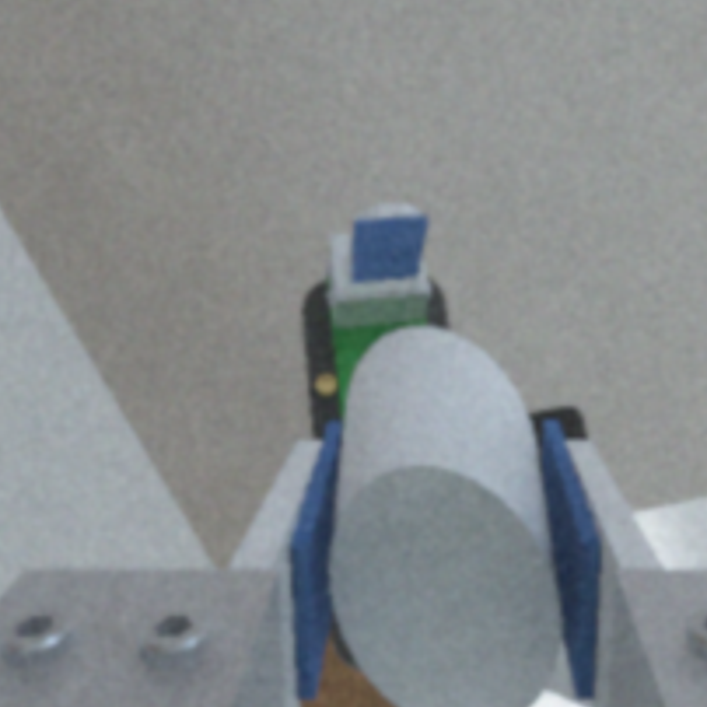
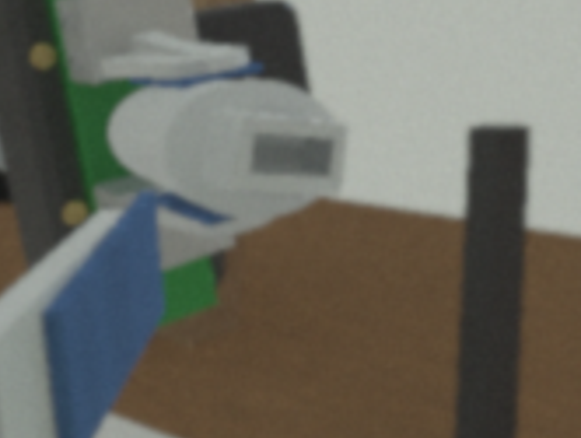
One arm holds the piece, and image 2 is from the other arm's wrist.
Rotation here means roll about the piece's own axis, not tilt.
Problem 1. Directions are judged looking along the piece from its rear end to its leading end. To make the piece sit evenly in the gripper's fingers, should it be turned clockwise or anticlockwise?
Clockwise

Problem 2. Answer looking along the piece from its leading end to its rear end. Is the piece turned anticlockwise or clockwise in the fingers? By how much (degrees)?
Clockwise, 18°

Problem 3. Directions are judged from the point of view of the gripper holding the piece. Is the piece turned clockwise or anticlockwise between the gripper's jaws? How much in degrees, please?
Anticlockwise, 18°
